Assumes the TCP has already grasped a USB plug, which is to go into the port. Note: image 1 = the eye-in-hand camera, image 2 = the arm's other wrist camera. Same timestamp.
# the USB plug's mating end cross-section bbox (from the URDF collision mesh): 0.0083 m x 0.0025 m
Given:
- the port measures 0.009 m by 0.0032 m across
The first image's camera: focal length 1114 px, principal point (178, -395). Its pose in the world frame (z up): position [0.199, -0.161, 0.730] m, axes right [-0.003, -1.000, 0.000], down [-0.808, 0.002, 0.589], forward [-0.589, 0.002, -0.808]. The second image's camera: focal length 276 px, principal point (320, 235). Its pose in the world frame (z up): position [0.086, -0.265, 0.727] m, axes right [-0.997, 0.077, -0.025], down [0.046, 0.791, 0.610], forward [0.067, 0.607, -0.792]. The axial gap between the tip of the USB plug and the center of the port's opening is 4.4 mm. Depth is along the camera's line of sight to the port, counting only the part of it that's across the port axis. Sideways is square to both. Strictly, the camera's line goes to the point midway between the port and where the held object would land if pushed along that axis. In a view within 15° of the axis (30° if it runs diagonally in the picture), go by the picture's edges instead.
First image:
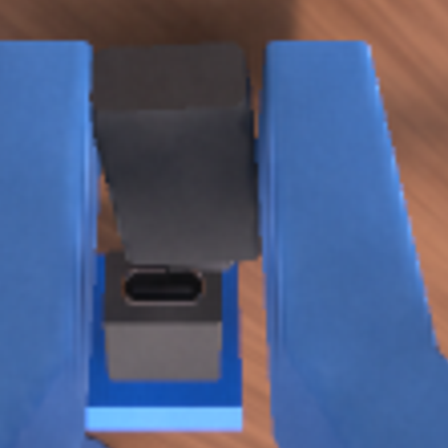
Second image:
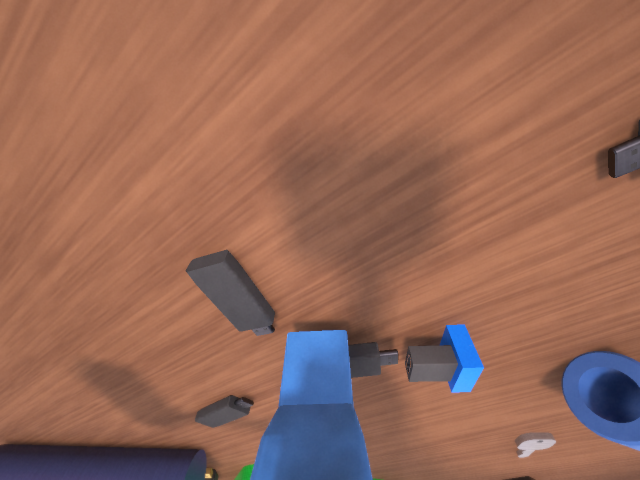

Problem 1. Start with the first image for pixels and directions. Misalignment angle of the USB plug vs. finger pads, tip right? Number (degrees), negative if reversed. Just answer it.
5

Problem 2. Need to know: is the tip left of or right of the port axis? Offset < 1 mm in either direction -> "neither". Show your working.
Tip at (198, 260), port at (162, 286)
Gap along the axis ≈ 4.4 mm
Pushed straight in, it lands at (197, 278)
Its miss has a component of 35.1 px right
Scale that way ≈ 8.73 px/mm
Offset = 35.1 / 8.73 = 4.0 mm
Answer: right

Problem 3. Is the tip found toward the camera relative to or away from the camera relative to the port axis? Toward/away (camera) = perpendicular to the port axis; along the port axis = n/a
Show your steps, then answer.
The first image: tip at (198, 260), port at (162, 286)
The second image: tip at (397, 356), port at (408, 364)
Let g be the gap along the axis, d the offset away from the first image's camera, and s the offset to the right in the first image
s ≈ 4.0 mm
In the first image it looks 2.4 mm out along the axis: 0.39 g + 0.92 d - 0.03 s = 2.4
In the second image it looks 3.7 mm out along the axis: 0.98 g + 0.09 d - 0.18 s = 3.7
Solving: g = 4.4 mm, d = 0.9 mm
Answer: away

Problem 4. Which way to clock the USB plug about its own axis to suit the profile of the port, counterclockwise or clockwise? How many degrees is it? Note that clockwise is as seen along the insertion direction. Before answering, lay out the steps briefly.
Across its tip, its midline runs from (162, 261) to (234, 258)
Matched to the port, that would run from (162, 261) to (234, 258)
So it's rolled about 0°
Answer: 0 degrees

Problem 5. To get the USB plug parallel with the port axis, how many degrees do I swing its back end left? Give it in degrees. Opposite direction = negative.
-4

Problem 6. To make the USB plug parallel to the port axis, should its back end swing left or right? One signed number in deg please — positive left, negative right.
-4

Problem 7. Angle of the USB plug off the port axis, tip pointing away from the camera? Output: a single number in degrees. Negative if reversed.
3
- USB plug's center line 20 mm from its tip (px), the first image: (184, 178)
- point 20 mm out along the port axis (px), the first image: (160, 198)
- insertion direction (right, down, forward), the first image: [0.00, 0.81, 0.59]
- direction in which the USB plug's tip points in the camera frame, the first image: [0.08, 0.77, 0.63]
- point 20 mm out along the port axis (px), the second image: (356, 364)
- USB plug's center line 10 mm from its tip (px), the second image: (371, 359)
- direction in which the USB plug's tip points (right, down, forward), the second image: [0.99, -0.14, -0.07]
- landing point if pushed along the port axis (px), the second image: (409, 356)

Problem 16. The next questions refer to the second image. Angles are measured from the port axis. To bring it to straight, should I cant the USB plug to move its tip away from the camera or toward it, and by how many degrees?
Tip away from the camera, 3°

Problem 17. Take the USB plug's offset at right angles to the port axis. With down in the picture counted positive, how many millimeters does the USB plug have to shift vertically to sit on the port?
2.7 mm
